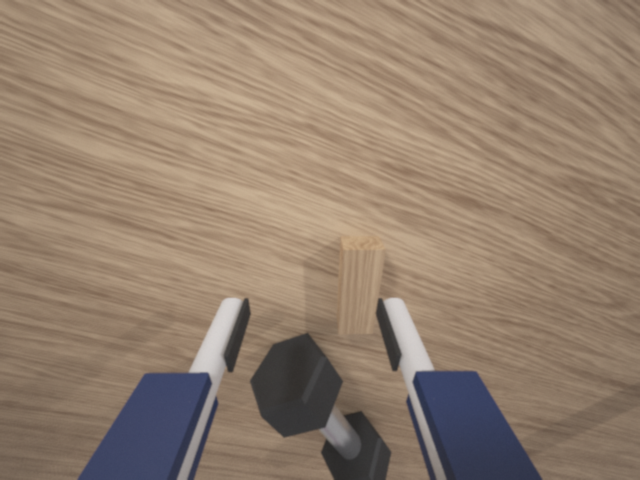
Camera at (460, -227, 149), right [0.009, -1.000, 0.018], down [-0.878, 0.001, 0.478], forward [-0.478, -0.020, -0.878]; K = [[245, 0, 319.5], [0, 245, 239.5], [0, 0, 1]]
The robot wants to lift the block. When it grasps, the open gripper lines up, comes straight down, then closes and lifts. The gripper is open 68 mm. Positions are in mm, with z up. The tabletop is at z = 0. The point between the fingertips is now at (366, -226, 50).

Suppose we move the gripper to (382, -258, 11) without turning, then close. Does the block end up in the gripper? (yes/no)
yes

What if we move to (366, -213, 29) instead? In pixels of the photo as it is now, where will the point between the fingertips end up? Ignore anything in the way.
(291, 281)

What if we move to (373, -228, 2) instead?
(315, 248)

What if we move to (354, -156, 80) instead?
(157, 373)

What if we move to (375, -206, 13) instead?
(283, 254)
